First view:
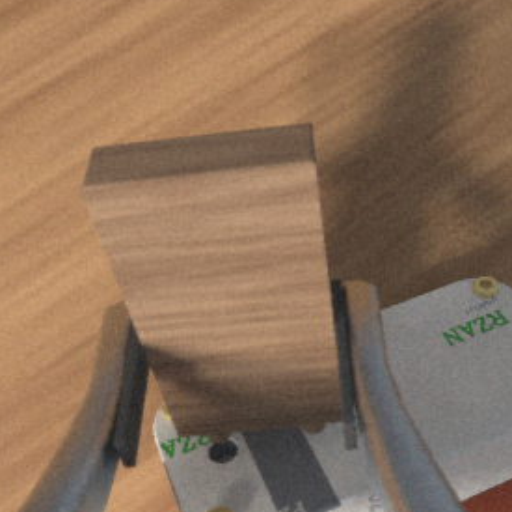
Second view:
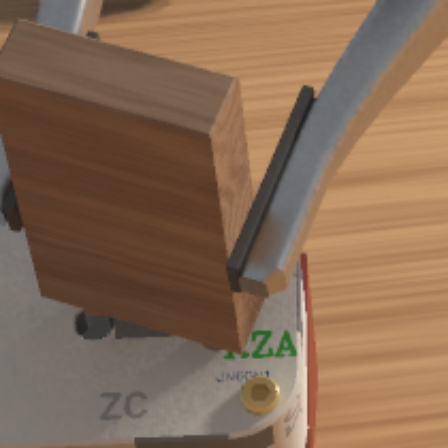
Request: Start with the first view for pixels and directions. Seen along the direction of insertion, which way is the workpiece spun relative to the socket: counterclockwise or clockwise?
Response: It's spun clockwise.
